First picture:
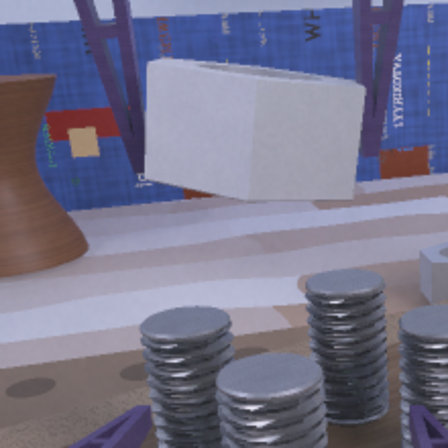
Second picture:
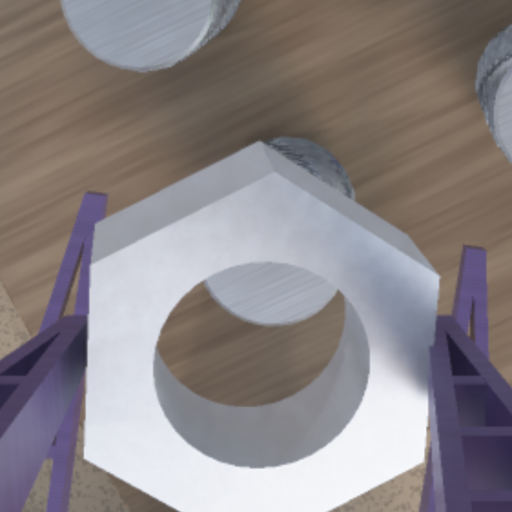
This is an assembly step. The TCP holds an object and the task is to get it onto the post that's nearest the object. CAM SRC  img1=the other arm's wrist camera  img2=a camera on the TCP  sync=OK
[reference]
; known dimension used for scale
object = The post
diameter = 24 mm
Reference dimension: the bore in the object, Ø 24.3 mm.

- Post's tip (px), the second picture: [271, 254]
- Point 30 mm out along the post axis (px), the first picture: [256, 235]
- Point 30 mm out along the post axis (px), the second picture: [254, 308]
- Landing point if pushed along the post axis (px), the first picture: [269, 368]
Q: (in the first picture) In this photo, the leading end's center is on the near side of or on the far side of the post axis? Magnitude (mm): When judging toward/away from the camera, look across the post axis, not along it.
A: Far side, 2.1 mm
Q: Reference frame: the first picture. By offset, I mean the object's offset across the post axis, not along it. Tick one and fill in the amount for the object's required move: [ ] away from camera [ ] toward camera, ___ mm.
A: Toward camera, 2.1 mm
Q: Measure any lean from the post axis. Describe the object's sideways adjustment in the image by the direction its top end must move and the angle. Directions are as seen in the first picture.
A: Left, 9°
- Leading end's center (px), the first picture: [251, 180]
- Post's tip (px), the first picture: [268, 372]
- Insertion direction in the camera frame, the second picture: [0.00, -0.21, 0.98]
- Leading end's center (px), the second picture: [249, 315]
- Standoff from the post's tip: 40.7 mm
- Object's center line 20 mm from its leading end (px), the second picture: [262, 365]
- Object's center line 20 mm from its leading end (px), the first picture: [259, 74]
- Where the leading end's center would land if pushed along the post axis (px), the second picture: [273, 241]
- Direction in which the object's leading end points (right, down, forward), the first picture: [-0.12, 0.92, 0.36]
